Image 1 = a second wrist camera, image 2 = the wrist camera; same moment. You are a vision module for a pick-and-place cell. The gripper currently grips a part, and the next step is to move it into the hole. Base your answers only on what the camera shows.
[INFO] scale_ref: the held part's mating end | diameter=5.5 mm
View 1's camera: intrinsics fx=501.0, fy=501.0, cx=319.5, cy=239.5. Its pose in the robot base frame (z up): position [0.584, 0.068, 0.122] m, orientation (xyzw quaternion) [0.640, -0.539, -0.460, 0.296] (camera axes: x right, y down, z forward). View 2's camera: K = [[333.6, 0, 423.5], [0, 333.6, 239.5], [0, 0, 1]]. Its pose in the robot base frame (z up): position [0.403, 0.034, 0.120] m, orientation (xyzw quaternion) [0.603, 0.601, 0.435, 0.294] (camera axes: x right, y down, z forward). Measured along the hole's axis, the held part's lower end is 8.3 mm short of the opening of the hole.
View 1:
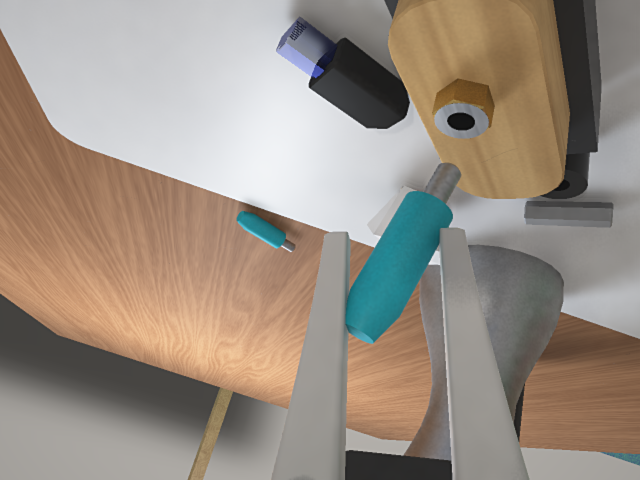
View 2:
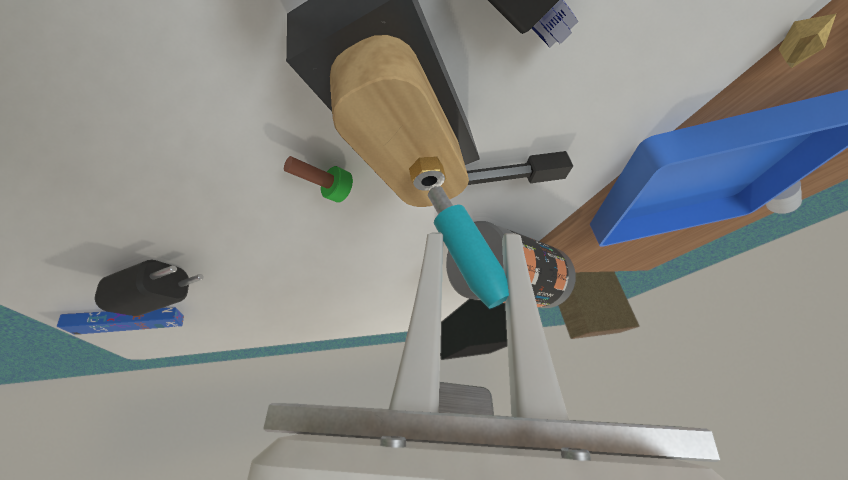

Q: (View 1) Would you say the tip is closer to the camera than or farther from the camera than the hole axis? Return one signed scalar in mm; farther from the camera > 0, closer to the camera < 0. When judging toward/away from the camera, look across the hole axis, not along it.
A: 5.7
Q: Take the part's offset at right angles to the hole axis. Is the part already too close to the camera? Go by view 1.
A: No
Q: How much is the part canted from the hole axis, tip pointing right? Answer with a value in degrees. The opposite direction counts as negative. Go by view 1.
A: 15.2
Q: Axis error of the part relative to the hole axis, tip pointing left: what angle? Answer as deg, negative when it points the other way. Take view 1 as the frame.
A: -15.2
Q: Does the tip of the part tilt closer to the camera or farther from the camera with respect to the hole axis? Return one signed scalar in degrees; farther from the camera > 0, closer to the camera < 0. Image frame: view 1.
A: -0.5
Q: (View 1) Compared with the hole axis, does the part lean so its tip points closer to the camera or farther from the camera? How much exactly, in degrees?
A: 0.5 deg closer
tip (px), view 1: [451, 168]
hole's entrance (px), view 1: [461, 121]
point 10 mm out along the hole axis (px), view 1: [453, 159]
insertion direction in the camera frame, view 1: [0.27, -0.88, 0.40]
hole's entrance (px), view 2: [429, 180]
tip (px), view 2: [434, 190]
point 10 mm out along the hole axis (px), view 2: [434, 204]
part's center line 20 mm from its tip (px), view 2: [462, 238]
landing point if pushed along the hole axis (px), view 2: [429, 170]
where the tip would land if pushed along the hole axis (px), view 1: [457, 138]
